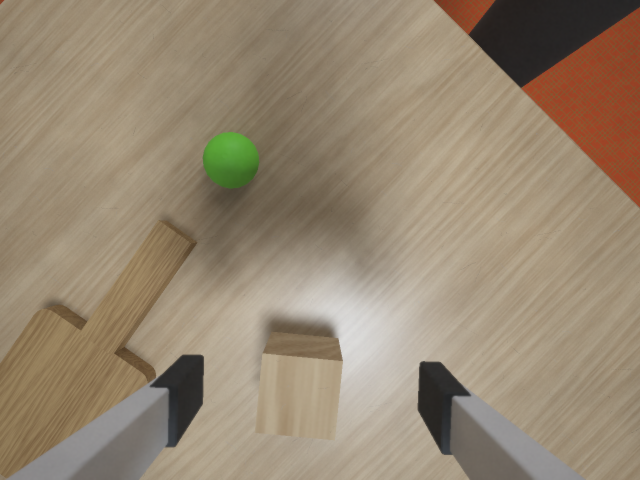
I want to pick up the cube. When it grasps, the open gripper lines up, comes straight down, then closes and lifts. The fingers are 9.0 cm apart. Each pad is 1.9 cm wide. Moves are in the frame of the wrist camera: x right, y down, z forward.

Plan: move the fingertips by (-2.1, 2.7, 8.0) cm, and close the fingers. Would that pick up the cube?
Yes.

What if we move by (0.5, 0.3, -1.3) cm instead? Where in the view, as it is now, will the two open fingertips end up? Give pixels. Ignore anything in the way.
(206, 400) and (438, 407)

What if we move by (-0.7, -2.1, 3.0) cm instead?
(207, 316) and (387, 322)
